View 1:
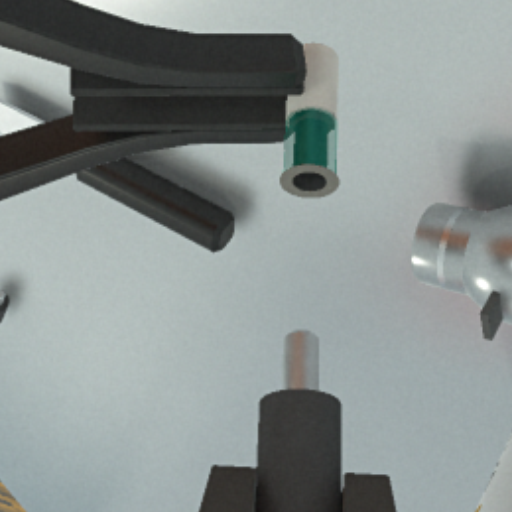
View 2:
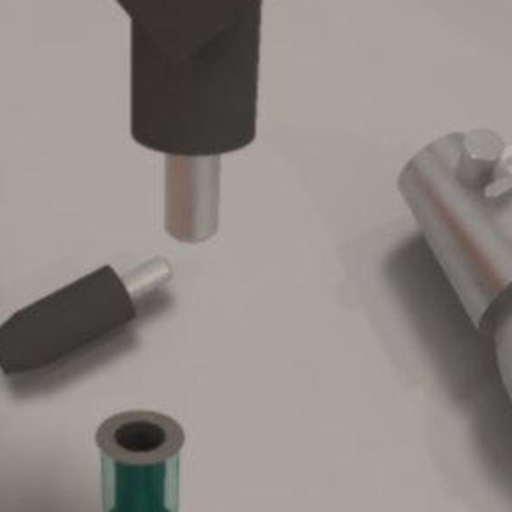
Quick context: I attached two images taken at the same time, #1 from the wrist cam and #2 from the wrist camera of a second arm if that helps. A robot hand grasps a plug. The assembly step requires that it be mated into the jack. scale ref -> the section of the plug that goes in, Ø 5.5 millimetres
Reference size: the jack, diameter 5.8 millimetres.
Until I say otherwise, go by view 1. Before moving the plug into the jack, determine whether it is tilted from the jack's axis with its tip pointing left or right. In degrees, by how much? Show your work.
Tip at [301, 334]
20 mm back along its center line: [299, 466]
If it were straight, that would be at [296, 466]
The difference has a component of 2.7 px right
At about 7.09 px/mm, that's 2.7 / 7.09 = 0.4 mm
Its back end leans asin(0.4 / 20) = 1° that way, so its tip points left
=> left, 1°

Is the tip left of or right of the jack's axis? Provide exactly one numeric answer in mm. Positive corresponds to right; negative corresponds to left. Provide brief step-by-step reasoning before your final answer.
Tip at [301, 334], jack at [309, 181]
Gap along the axis ≈ 24.9 mm
Pushed straight in, it lands at [306, 198]
Its miss has a component of 2.2 px left
Scale that way ≈ 6.0 px/mm
Offset = 2.2 / 6.0 = 0.4 mm
=> -0.4

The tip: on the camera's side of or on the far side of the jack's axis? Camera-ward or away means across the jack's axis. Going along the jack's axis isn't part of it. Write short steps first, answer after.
View 1: tip at [301, 334], jack at [309, 181]
View 2: tip at [190, 234], jack at [140, 436]
Let g be the gap along the axis, d the offset away from view 1's camera, and s the offset to the right in view 1
s ≈ -0.4 mm
In view 1 it looks 23.5 mm out along the axis: 0.83 g + 0.55 d = 23.5
In view 2 it looks 5.1 mm across the axis (right is positive): 0.99 d - 0.13 s = 5.1
Solving: g = 24.9 mm, d = 5.1 mm
=> far side
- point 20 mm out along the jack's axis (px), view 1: [305, 291]
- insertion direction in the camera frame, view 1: [0.05, -0.80, 0.59]
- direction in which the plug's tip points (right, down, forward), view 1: [0.03, -0.80, 0.59]
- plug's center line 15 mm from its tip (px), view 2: [193, 93]
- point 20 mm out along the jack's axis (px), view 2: [140, 278]
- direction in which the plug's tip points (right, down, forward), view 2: [0.00, 0.89, 0.45]
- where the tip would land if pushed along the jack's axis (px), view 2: [185, 435]

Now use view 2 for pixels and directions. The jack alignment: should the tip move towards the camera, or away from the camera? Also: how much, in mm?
towards, 0.4 mm
